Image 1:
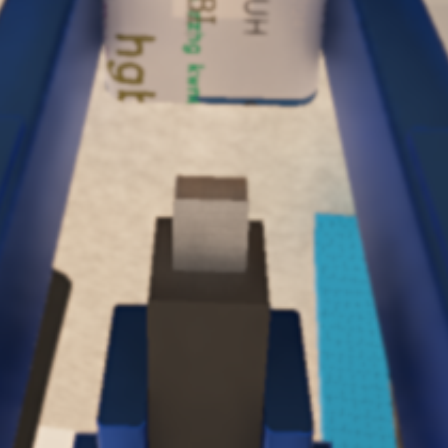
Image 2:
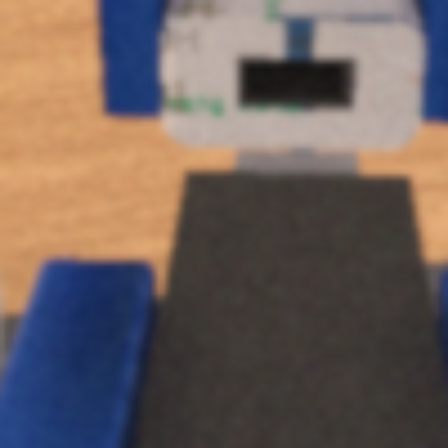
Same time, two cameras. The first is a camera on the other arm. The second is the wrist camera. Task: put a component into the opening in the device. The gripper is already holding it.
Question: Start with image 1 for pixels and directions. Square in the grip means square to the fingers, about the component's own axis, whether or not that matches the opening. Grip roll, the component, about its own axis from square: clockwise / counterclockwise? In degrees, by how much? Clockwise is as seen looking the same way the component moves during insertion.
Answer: 0°
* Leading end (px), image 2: (296,171)
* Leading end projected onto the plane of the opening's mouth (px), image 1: (214,67)
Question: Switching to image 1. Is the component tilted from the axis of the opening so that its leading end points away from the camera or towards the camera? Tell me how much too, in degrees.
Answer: 0°
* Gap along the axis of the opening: 26.4 mm
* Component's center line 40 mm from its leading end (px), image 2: (295,380)
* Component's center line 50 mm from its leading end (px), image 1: (205,374)
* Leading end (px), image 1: (211,187)
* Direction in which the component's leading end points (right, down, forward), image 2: [0.02, -0.40, 0.92]
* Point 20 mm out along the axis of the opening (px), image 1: (212,159)
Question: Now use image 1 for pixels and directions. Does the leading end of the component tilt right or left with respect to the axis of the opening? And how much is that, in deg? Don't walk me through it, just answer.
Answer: 0°
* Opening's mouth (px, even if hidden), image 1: (214,66)
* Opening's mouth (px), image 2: (296,83)
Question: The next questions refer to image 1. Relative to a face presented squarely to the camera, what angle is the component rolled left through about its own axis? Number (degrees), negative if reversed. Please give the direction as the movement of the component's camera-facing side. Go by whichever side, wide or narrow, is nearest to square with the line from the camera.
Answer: -1
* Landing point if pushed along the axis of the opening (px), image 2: (296,82)
